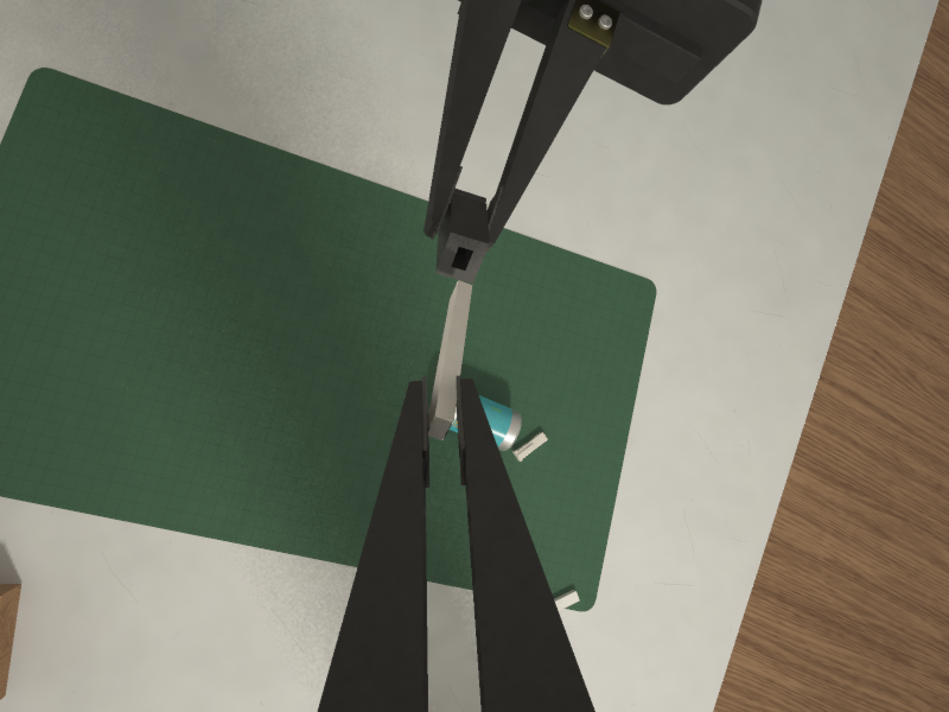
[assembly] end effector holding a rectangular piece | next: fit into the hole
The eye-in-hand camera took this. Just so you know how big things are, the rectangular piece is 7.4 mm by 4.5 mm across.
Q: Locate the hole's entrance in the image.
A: [462, 258]

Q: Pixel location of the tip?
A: [461, 291]

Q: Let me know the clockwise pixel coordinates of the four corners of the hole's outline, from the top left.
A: [458, 246], [473, 250], [465, 270], [450, 266]

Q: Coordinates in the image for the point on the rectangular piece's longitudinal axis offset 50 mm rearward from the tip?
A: [442, 405]

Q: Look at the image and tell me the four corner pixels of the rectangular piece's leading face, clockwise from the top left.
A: [458, 279], [472, 284], [463, 303], [449, 298]

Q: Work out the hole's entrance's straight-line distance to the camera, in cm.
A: 19.1 cm

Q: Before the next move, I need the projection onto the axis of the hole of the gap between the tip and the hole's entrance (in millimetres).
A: 11 mm

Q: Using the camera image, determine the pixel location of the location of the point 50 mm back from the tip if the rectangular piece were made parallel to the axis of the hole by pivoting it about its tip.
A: [461, 411]

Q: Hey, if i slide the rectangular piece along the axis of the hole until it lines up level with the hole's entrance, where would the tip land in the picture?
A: [461, 271]

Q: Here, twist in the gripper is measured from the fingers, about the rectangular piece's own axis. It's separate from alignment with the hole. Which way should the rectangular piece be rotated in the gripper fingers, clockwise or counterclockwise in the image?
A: Counterclockwise

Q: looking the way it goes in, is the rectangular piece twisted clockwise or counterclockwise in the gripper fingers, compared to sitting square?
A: clockwise

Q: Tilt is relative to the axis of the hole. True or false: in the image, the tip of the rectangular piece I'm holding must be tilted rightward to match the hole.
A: False

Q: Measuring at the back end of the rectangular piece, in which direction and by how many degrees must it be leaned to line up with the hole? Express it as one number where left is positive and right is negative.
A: -5.0°

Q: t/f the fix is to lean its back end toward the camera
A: false

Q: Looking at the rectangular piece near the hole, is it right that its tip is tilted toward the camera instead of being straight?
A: No

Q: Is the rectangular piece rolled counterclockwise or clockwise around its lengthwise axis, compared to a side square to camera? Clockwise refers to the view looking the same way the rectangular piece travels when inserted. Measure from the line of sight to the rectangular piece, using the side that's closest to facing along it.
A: clockwise

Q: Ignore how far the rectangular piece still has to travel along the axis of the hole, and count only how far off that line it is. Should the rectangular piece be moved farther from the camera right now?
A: No

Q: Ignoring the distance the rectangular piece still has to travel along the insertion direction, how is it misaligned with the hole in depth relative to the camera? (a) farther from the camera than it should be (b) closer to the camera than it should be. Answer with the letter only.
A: a
